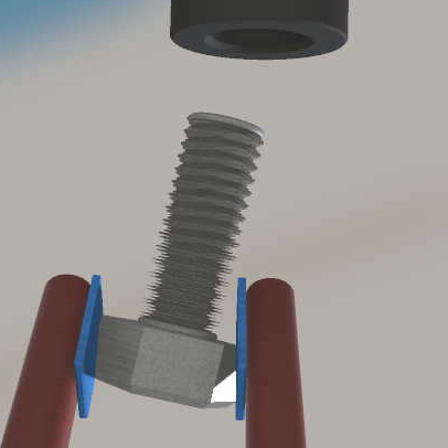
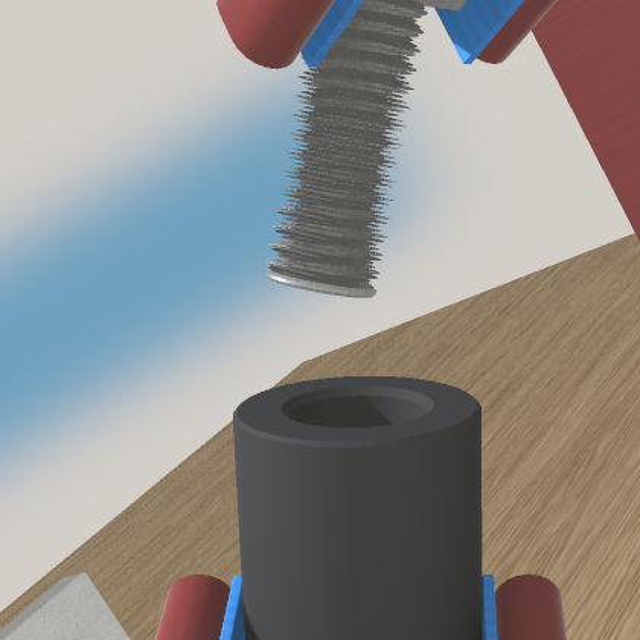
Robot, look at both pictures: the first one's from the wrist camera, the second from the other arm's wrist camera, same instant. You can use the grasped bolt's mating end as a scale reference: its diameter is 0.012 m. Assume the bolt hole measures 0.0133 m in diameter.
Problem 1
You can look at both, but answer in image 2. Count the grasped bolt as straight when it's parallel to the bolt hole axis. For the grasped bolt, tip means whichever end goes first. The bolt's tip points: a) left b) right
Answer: a
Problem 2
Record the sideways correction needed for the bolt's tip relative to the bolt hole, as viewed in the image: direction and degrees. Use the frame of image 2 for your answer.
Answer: Right, 12°
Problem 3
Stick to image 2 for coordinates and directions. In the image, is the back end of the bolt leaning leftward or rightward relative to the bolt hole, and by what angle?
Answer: Rightward, 12°
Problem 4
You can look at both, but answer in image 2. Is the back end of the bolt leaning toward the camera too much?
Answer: No
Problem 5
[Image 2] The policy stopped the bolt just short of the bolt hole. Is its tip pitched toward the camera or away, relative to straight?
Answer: Its tip is pitched toward the camera.
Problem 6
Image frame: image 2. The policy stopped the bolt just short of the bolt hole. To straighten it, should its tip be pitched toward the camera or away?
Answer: Its tip should be pitched away from the camera.
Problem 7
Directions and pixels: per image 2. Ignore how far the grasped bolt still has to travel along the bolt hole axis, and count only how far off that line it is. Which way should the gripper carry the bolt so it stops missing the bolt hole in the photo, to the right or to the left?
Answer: It should carry it to the right.
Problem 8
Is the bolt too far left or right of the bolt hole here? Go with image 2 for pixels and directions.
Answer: left
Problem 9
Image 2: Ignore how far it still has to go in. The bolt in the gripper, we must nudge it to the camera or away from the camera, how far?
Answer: To the camera, 11 mm.
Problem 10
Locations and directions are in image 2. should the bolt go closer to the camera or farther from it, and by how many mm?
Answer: closer to the camera, 11 mm
